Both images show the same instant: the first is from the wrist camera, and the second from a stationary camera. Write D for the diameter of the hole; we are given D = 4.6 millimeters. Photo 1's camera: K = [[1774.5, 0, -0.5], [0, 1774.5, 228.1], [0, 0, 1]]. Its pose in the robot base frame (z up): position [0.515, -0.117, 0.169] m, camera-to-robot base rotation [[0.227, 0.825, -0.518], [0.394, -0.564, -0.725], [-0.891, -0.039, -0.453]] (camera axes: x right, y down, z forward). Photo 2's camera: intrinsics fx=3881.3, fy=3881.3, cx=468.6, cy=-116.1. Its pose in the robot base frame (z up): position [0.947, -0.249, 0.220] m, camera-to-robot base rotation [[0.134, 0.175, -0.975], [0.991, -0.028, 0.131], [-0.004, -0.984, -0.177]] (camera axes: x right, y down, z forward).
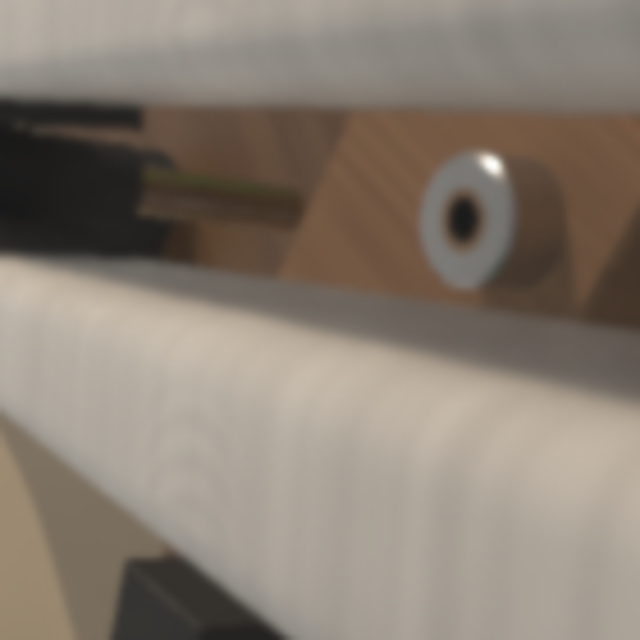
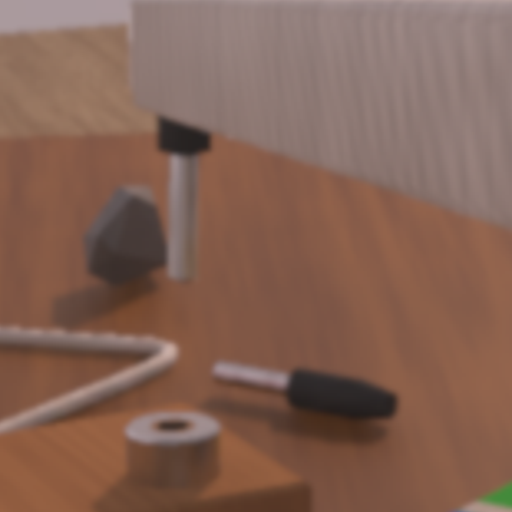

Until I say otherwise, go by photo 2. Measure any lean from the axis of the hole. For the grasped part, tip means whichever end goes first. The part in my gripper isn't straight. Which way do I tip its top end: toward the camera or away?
Toward the camera.
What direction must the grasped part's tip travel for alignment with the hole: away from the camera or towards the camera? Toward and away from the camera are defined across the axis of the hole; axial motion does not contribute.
Away
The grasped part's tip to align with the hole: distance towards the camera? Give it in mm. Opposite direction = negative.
-1
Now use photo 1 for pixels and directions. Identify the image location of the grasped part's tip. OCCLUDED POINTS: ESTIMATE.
x=296, y=210
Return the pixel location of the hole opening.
x=463, y=220
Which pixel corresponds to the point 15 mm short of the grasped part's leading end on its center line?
x=151, y=191
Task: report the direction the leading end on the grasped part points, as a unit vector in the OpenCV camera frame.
[0.89, 0.10, 0.44]
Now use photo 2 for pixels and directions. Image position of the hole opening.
x=172, y=425
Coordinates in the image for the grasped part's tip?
x=183, y=280
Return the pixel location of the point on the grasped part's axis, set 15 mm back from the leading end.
x=184, y=171
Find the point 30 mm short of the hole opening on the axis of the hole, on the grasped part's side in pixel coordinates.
x=168, y=213
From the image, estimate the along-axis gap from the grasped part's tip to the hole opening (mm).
21
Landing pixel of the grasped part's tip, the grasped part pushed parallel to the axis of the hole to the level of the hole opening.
x=185, y=428
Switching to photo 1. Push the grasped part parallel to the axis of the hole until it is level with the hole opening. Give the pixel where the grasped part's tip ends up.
x=478, y=220
